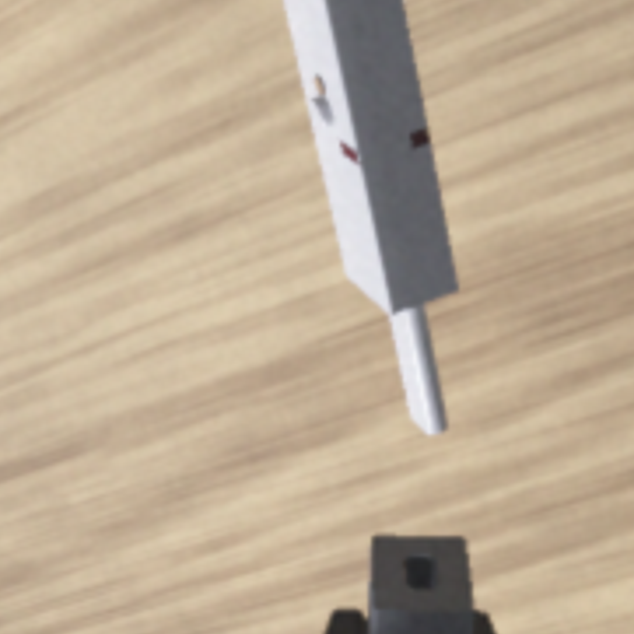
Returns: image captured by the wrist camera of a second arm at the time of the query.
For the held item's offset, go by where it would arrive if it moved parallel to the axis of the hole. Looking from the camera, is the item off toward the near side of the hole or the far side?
Far side

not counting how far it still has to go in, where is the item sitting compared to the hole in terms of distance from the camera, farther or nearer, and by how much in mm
farther, 1 mm

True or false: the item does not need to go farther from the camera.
True

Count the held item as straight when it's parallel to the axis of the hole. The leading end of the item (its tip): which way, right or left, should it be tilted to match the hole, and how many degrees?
Left, 13°

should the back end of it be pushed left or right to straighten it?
right

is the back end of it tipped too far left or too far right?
left

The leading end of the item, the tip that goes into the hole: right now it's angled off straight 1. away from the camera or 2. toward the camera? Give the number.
1

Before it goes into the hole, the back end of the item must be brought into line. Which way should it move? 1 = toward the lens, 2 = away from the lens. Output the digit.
2

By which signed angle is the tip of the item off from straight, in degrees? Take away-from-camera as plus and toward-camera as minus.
+2°

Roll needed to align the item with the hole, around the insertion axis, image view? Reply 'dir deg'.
cw 21

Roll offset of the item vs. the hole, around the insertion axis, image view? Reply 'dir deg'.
ccw 21
